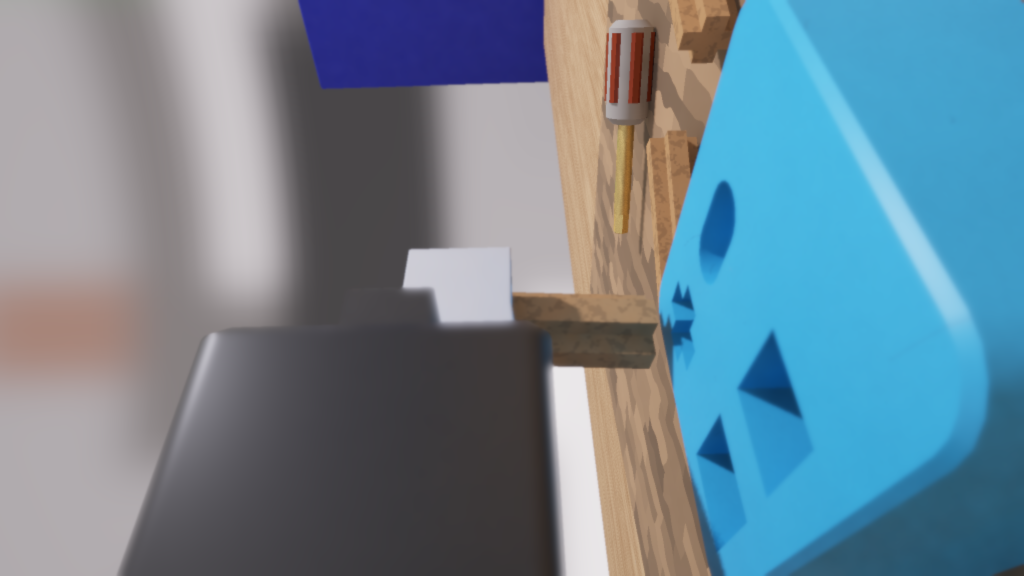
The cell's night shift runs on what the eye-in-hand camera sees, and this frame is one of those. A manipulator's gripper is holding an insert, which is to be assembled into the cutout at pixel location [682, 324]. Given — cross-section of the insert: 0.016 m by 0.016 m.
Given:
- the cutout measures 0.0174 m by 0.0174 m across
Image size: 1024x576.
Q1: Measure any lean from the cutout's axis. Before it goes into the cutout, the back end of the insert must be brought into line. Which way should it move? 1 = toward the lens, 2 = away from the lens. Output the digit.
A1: 2

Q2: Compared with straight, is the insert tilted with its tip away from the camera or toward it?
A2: It's tilted with its tip away from the camera.

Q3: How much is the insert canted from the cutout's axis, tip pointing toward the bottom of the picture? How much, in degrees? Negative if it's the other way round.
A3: +2.7

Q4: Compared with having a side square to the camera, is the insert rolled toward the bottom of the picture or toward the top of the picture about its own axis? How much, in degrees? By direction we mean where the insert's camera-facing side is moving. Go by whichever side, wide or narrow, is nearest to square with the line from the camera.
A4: Up, 33.9°

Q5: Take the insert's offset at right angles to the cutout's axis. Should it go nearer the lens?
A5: Yes

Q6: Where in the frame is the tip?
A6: (647, 331)

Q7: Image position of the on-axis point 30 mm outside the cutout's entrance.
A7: (535, 328)

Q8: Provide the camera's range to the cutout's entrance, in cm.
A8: 12.6 cm

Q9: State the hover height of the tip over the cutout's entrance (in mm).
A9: 4 mm

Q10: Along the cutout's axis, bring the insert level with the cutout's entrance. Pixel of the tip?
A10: (665, 331)

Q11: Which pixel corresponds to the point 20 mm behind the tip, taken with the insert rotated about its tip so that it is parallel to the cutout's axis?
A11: (559, 333)

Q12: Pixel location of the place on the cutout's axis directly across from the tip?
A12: (662, 325)
